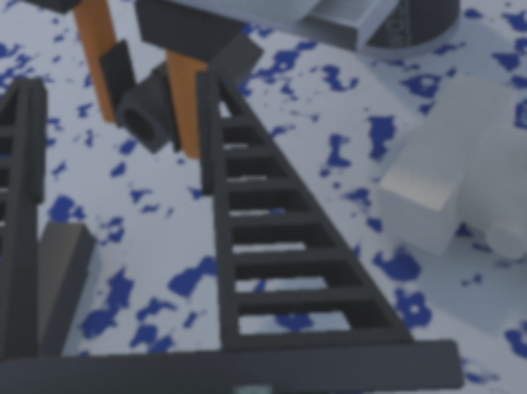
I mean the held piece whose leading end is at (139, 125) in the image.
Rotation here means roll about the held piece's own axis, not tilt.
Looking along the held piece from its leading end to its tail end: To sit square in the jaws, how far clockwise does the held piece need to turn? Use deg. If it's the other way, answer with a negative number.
-28
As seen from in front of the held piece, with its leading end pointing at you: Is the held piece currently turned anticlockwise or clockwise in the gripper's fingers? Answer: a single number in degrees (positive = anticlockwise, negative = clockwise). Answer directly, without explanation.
-28
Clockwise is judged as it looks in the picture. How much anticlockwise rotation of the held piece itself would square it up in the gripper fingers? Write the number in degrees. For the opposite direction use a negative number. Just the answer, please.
+28
